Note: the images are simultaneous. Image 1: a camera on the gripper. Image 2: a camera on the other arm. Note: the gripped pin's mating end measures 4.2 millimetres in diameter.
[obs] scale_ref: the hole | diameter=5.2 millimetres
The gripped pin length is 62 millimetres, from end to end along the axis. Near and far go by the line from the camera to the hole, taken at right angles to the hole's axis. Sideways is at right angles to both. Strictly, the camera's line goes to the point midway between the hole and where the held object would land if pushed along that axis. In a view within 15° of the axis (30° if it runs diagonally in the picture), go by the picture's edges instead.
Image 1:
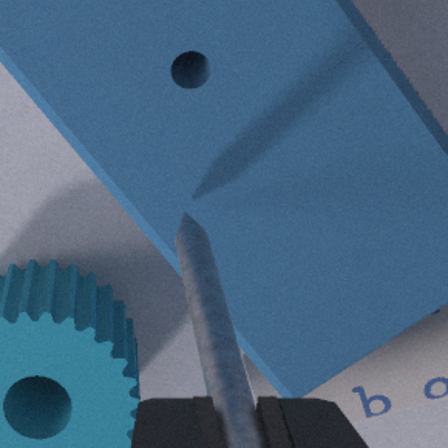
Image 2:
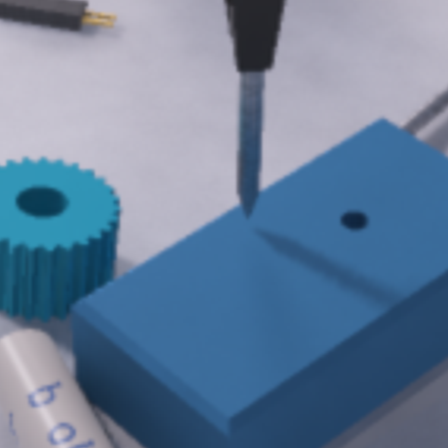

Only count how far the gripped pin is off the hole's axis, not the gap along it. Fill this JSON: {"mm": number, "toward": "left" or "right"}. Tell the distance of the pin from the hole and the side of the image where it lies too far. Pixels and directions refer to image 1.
{"mm": 7.3, "toward": "left"}
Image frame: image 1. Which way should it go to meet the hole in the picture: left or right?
Right
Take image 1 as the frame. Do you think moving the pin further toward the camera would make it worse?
No
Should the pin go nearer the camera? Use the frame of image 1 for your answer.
Yes
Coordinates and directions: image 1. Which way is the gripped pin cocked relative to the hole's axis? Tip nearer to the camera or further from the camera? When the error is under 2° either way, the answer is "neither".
neither
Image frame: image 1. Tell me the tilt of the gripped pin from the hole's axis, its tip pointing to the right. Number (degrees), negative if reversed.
2
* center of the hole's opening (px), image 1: [190, 70]
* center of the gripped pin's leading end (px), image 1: [185, 214]
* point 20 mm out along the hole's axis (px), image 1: [221, 135]
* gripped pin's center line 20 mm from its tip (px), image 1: [207, 305]
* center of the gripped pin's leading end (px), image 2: [247, 218]
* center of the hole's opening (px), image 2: [354, 220]
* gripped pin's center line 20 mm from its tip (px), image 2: [250, 127]
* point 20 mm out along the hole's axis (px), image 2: [366, 132]
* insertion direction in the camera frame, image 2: [0.06, 0.65, 0.76]
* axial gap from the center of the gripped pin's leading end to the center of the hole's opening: 1.8 mm
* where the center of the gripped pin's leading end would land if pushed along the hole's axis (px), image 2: [247, 225]
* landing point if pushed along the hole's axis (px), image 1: [183, 207]
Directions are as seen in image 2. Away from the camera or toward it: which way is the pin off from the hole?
toward
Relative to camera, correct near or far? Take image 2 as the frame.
Far
